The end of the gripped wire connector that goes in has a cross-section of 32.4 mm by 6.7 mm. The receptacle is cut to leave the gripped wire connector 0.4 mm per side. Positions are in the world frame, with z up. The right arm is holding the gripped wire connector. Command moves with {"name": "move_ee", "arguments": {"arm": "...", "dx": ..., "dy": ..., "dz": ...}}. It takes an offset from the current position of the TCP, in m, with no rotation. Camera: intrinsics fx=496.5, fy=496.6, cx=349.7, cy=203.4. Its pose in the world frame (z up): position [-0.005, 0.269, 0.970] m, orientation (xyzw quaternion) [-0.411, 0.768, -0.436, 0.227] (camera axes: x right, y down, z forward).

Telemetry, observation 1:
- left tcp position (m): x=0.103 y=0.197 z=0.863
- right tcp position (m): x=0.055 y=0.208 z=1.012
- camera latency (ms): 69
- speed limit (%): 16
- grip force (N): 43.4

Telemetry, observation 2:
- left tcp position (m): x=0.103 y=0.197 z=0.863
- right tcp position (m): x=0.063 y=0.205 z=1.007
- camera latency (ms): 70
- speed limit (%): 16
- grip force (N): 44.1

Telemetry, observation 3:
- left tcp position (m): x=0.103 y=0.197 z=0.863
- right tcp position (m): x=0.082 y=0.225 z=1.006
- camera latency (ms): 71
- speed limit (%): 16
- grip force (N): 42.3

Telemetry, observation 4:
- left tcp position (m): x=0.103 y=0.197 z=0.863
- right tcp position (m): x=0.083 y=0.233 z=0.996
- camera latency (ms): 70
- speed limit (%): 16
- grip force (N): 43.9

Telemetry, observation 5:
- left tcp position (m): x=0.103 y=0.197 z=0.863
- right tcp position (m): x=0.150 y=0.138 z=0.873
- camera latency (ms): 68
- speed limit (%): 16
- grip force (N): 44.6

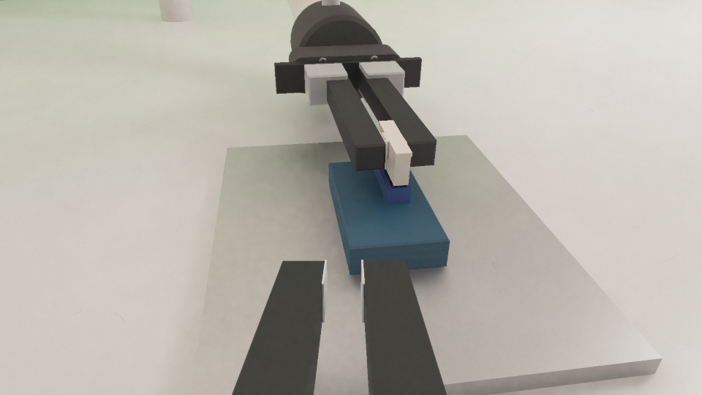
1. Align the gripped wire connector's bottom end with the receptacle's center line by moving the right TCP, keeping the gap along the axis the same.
{"name": "move_ee", "arguments": {"arm": "right", "dx": 0.006, "dy": -0.005, "dz": 0.000}}
